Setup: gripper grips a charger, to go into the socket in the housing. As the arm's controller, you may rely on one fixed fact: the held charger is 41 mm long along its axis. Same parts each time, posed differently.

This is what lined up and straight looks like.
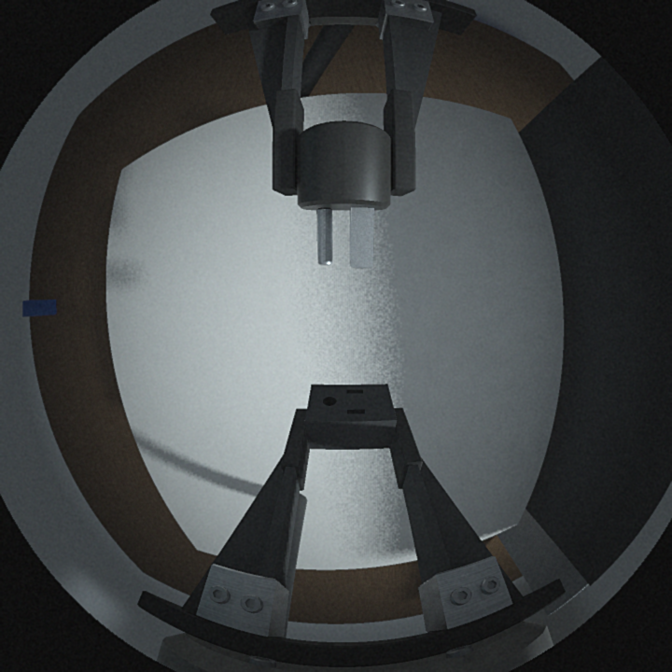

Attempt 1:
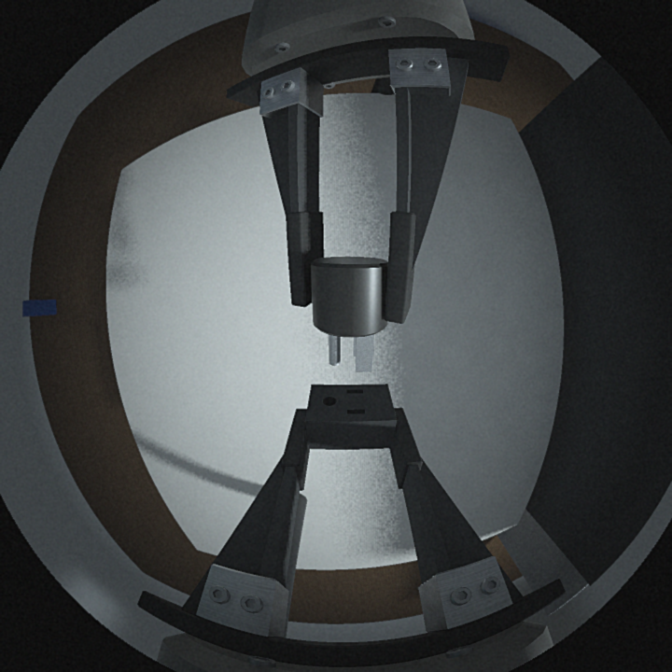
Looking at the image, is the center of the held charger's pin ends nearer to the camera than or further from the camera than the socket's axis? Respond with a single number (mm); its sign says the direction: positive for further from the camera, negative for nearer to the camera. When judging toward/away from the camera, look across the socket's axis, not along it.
5.4

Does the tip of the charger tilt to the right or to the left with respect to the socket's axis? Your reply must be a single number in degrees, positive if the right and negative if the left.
0.0

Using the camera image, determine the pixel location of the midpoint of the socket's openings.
(343, 401)

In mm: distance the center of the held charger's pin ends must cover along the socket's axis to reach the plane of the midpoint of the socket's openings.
15.9 mm

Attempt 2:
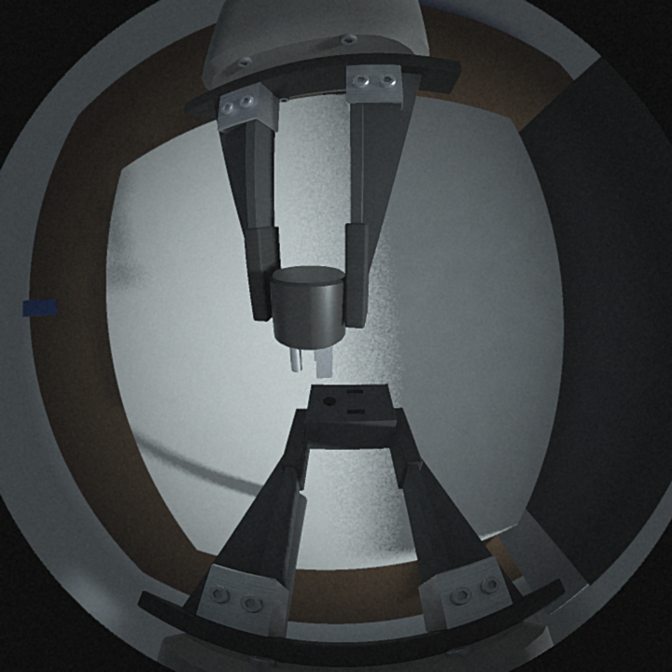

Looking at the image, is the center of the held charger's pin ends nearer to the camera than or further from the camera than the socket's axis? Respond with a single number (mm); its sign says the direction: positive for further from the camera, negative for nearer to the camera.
8.6

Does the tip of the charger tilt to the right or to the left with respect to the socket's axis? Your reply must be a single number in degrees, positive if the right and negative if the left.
-2.2

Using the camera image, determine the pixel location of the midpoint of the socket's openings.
(343, 401)

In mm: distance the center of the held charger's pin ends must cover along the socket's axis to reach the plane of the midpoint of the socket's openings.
11.4 mm

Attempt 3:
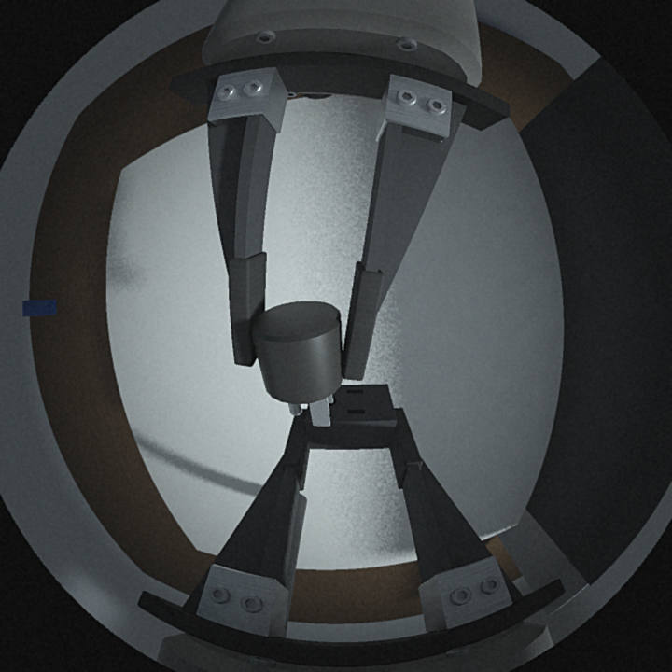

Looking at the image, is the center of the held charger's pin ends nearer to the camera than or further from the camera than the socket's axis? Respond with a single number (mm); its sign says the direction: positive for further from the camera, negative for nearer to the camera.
-7.5

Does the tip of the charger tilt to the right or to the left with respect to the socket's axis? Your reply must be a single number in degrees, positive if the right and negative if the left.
2.2

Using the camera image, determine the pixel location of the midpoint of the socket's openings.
(343, 401)

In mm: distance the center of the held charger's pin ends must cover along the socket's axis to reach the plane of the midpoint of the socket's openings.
1.4 mm
